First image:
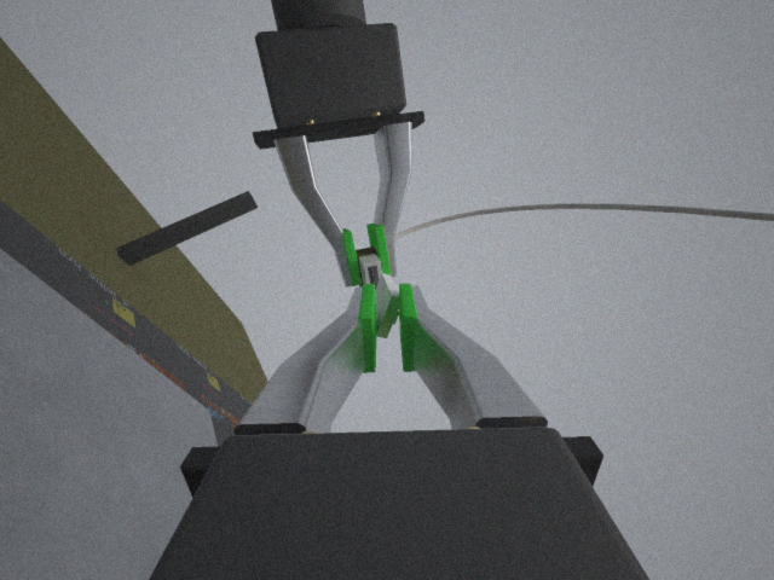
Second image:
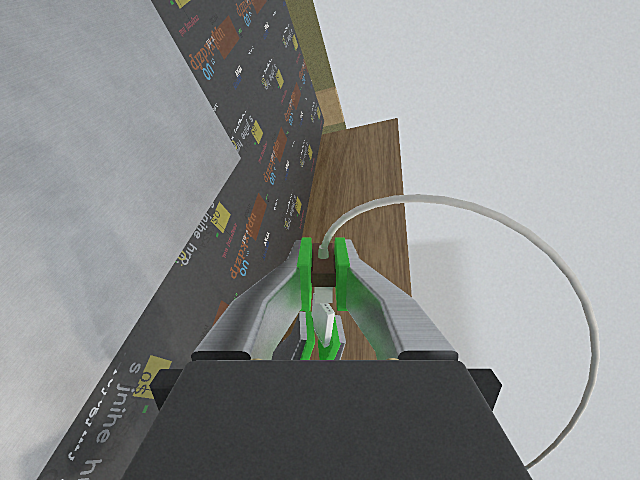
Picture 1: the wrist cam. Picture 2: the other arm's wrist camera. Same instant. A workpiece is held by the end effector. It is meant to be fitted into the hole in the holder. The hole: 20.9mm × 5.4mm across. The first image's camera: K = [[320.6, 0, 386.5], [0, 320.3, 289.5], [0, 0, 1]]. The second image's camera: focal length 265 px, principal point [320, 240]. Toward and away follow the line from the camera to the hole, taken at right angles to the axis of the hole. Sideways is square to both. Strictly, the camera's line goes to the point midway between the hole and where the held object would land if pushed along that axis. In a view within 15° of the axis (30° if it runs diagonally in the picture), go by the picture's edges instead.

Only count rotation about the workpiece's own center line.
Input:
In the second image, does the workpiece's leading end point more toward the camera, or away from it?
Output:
Toward
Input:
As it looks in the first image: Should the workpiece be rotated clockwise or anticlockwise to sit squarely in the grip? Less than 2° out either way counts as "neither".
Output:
Anticlockwise
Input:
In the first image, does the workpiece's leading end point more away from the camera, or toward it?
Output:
Away
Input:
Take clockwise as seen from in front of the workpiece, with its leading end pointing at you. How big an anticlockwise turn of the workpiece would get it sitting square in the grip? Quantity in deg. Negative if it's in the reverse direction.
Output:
-21
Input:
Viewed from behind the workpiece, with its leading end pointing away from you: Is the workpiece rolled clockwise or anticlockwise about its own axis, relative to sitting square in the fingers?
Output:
Clockwise
